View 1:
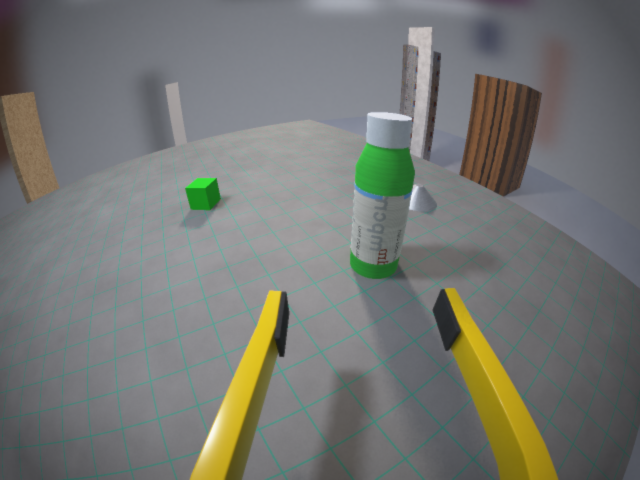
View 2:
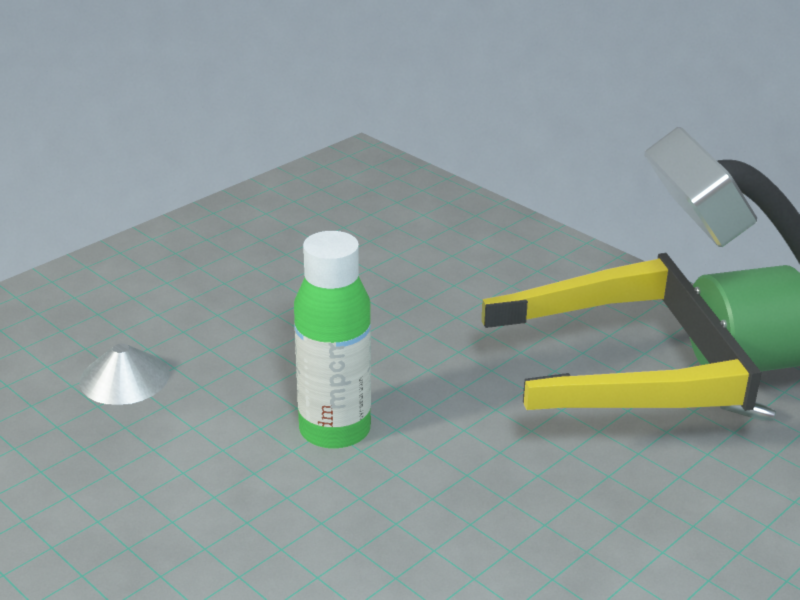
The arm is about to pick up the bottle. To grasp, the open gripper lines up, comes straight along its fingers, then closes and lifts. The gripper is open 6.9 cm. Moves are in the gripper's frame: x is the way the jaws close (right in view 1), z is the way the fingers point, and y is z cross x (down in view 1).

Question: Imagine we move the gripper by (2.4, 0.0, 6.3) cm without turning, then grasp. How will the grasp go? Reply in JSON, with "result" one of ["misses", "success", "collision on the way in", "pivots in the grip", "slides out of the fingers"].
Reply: {"result": "misses"}

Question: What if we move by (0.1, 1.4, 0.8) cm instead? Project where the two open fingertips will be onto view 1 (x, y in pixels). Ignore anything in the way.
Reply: (295, 307) and (426, 305)

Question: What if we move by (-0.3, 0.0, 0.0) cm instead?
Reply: (281, 302) and (430, 299)

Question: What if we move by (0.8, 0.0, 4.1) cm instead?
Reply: (310, 247) and (427, 247)

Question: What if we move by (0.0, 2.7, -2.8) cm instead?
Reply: (288, 383) and (432, 377)
